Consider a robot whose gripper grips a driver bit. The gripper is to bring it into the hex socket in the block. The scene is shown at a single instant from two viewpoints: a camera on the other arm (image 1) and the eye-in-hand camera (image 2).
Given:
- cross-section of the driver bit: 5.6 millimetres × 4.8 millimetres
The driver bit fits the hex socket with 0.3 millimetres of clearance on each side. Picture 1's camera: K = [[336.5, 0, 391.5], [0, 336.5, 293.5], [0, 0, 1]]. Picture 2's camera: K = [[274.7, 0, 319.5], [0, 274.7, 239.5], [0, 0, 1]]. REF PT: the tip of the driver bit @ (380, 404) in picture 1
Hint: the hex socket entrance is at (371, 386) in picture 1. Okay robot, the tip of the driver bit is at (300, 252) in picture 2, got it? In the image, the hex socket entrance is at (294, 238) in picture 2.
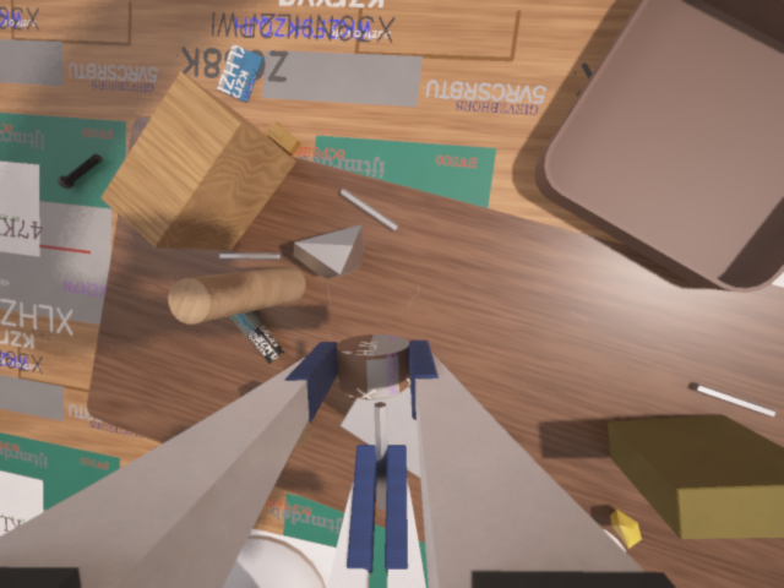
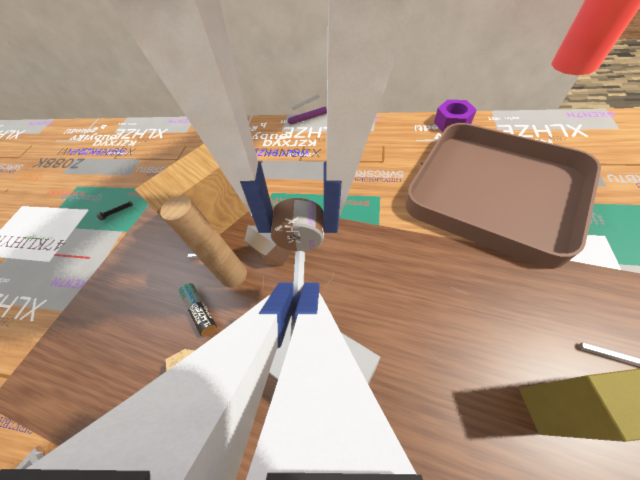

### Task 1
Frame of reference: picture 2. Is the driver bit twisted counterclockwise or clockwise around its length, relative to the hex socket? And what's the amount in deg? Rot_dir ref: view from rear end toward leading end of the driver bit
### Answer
Unclear from this view: somewhere between 7 degrees clockwise and 38 degrees counterclockwise. I'd look again from closer, or from another side.
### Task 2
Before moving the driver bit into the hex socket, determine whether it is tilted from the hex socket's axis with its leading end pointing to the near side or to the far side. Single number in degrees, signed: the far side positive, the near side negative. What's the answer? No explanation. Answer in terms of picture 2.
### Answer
0
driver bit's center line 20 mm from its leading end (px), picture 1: (381, 449)
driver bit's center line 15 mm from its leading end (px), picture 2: (298, 279)
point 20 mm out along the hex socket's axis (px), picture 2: (292, 272)
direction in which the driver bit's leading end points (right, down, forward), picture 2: [0.01, -0.86, 0.51]
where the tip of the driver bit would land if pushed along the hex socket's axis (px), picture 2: (300, 239)
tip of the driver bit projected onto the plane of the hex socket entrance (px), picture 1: (379, 385)
